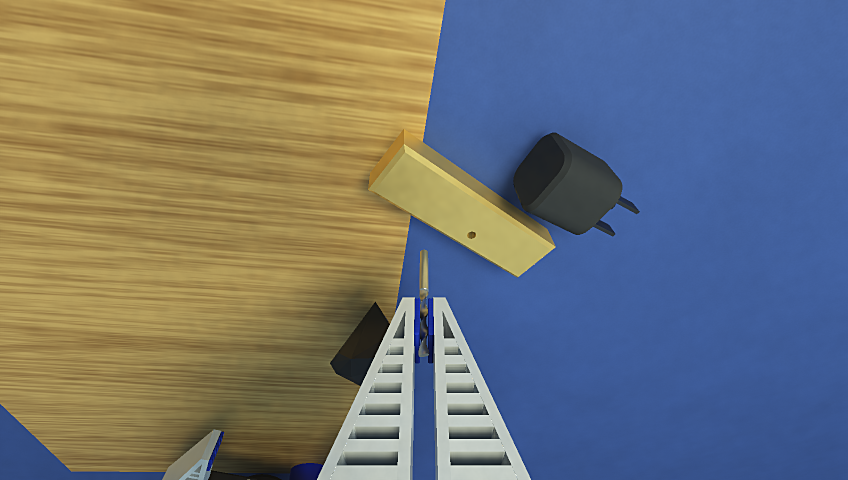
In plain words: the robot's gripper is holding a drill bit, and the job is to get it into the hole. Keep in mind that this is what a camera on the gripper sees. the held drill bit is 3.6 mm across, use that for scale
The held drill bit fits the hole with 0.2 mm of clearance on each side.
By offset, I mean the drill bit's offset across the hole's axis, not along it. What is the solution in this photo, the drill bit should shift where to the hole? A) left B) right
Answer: B
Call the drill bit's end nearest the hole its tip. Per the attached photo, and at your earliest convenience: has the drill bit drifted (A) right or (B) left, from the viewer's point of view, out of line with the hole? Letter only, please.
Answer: B
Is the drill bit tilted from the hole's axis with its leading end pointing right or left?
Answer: right
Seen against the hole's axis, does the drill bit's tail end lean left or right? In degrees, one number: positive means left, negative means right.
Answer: 2
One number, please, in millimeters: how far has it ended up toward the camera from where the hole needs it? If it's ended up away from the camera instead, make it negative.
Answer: -2.2 mm
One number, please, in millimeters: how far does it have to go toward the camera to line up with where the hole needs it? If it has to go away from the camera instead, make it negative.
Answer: +2.2 mm
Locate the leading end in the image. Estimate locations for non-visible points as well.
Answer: x=424, y=252
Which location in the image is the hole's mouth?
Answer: x=471, y=235
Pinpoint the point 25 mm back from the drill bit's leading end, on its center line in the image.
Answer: x=424, y=295
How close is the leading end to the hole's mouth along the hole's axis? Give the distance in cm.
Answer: 0.42 cm
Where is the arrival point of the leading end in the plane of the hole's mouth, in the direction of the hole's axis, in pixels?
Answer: x=423, y=245
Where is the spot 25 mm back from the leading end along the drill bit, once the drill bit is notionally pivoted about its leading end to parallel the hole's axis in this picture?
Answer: x=426, y=295
